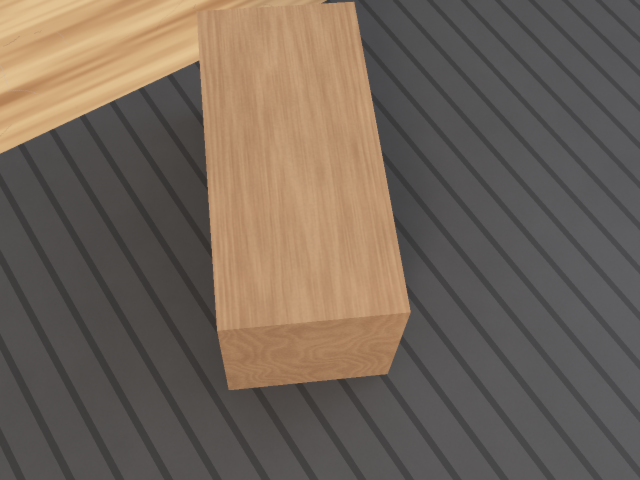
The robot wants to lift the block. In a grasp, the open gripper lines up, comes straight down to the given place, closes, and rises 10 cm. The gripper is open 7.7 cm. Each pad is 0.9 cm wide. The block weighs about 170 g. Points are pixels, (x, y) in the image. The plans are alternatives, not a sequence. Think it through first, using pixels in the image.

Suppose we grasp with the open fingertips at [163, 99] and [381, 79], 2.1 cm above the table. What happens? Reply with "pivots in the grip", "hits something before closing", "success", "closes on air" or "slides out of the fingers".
Way in: clear.
The fingers overlap it by 3.2 cm from their tips.
Width at the pads: 5.0 cm
Once gripped, the pads press on it head-on.
Weight: about 170 g
Center of mass: [292, 193], 4.6 cm horizontally from the middle of where it's gripped
The pads can hold that.
Answer: success

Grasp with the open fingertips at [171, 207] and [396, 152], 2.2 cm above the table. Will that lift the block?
Way in: clear.
The fingers overlap it by 3.1 cm from their tips.
Width at the pads: 5.3 cm
Once gripped, the pads press on it about 10° from head-on.
Weight: about 170 g
Center of mass: [292, 193], 0.8 cm horizontally from the middle of where it's gripped
The pads can hold that.
Answer: Yes

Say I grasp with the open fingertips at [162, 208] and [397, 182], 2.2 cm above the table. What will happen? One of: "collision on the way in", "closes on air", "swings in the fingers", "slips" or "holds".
Way in: clear.
The fingers overlap it by 3.1 cm from their tips.
Width at the pads: 5.1 cm
Once gripped, the pads press on it head-on.
Weight: about 170 g
Center of mass: [292, 193], 0.3 cm horizontally from the middle of where it's gripped
The pads can hold that.
Answer: holds

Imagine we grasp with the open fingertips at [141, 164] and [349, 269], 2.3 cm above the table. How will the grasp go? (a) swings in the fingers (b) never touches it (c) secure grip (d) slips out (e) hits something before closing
Way in: a finger hits the block at [368, 220].
Answer: e

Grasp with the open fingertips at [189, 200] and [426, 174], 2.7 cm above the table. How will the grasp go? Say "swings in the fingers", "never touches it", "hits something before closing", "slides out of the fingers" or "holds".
Way in: clear.
The fingers overlap it by 2.6 cm from their tips.
Width at the pads: 5.1 cm
Once gripped, the pads press on it head-on.
Weight: about 170 g
Center of mass: [292, 193], 0.2 cm horizontally from the middle of where it's gripped
The pads can hold that.
Answer: holds

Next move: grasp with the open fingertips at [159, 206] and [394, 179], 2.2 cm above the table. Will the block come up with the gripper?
Way in: clear.
The fingers overlap it by 3.0 cm from their tips.
Width at the pads: 5.0 cm
Once gripped, the pads press on it head-on.
Weight: about 170 g
Center of mass: [292, 193], 0.4 cm horizontally from the middle of where it's gripped
The pads can hold that.
Answer: Yes

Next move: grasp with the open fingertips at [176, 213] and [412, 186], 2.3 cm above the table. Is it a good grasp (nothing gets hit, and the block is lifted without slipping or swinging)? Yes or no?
Way in: clear.
The fingers overlap it by 2.9 cm from their tips.
Width at the pads: 5.0 cm
Once gripped, the pads press on it head-on.
Weight: about 170 g
Center of mass: [292, 193], 0.1 cm horizontally from the middle of where it's gripped
The pads can hold that.
Answer: Yes
